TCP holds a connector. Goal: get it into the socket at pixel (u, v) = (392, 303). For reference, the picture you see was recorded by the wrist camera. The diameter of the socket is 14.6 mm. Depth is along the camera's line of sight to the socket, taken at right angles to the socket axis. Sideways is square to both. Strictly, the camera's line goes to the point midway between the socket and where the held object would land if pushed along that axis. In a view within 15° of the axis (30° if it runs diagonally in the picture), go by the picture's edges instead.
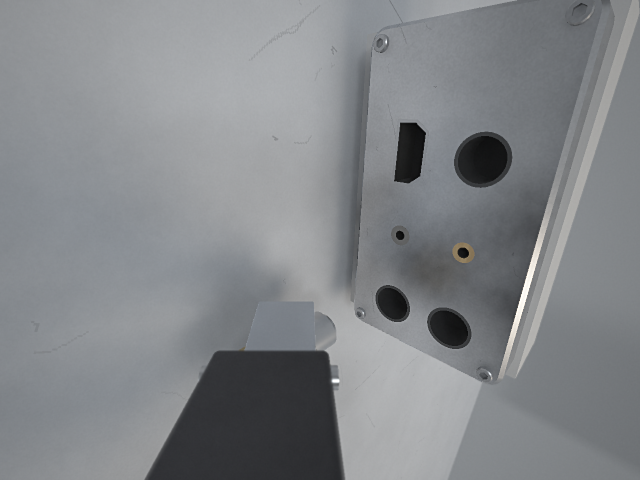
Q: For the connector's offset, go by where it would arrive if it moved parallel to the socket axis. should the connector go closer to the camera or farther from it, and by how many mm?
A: closer to the camera, 6.7 mm
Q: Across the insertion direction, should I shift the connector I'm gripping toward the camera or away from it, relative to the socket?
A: I should shift it toward the camera.
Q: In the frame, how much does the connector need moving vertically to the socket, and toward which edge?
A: 6.9 mm, toward the bottom edge
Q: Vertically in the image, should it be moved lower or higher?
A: Lower
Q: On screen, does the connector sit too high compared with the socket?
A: Yes
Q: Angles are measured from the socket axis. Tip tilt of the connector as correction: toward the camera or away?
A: As correction, the tip should be tilted 8.5° away from the camera.
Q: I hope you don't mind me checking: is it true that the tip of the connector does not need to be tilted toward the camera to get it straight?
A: Yes
